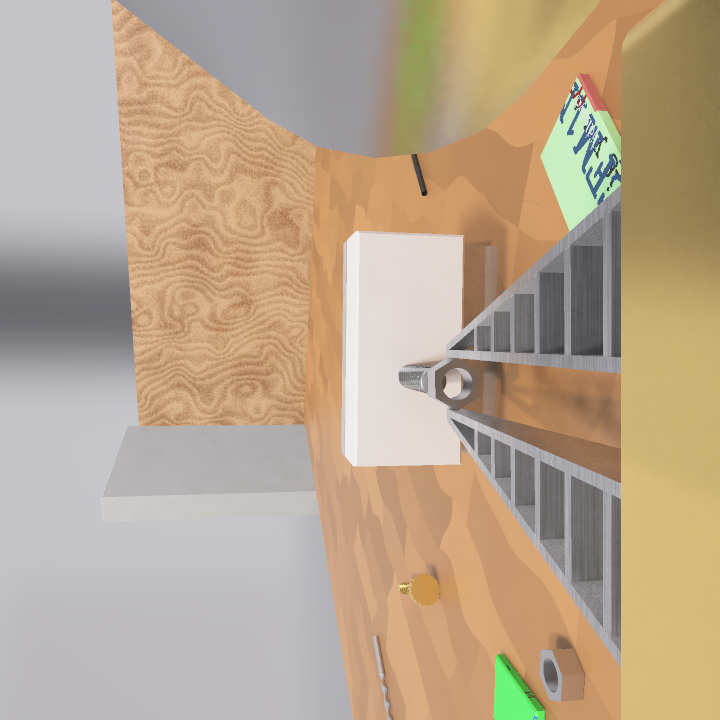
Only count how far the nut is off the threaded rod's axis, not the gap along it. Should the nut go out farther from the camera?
No
